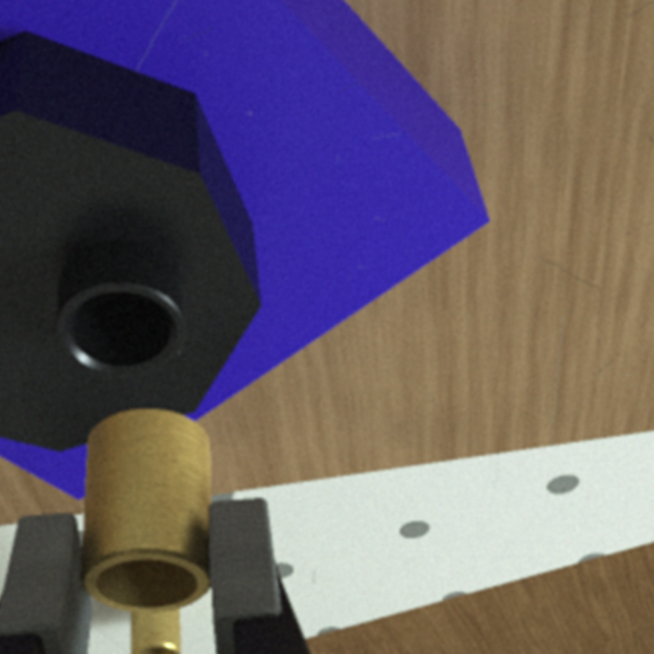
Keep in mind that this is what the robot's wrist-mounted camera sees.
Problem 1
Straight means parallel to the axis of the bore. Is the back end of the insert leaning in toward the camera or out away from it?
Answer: away
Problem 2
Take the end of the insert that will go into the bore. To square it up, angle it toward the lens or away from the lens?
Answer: Away from the lens
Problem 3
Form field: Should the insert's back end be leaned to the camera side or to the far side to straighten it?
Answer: The back end should be leaned 5° to the camera side.
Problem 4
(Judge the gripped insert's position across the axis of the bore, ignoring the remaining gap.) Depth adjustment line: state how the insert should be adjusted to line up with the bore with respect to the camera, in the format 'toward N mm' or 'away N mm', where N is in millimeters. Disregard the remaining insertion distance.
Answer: away 16.3 mm
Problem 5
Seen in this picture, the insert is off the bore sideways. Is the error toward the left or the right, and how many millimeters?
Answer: Toward the right, 4.9 mm
